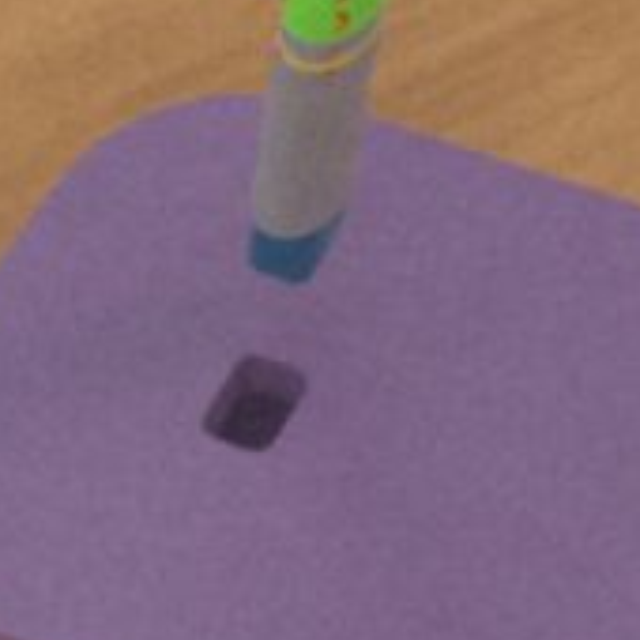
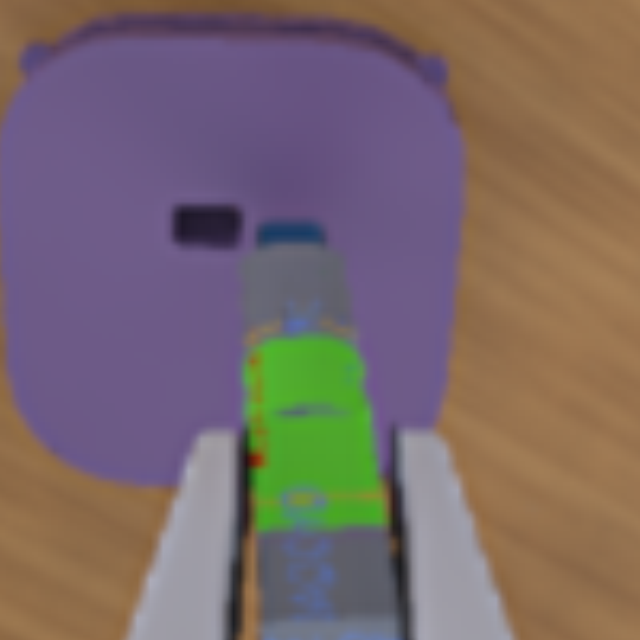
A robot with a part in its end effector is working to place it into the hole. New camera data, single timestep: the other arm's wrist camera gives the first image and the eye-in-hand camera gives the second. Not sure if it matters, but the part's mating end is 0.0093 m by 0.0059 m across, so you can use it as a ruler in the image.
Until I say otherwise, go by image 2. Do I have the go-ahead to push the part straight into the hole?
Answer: No. Swing the part's tail end 5° to the left and 5° nearer to the camera, pivoting on its leading end. Turn it 2° clockwise, as seen from its tail end. Move the part 11 mm to the left and 3 mm further from the camera. Then slide it straight in.
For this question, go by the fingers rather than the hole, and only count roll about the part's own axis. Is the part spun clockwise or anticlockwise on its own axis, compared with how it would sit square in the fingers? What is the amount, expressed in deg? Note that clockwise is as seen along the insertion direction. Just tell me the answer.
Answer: 0°
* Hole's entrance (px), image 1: (255, 400)
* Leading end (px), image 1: (293, 245)
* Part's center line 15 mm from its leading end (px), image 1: (314, 118)
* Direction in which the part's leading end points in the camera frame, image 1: [-0.14, 0.74, 0.66]
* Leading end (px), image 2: (289, 239)
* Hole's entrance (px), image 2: (207, 227)
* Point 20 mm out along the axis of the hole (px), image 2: (196, 291)
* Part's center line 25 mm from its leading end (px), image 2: (300, 342)
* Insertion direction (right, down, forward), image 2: [0.00, -0.51, 0.86]
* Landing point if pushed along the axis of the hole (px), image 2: (290, 217)
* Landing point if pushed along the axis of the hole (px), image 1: (293, 301)
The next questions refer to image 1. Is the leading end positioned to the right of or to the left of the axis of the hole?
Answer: Right
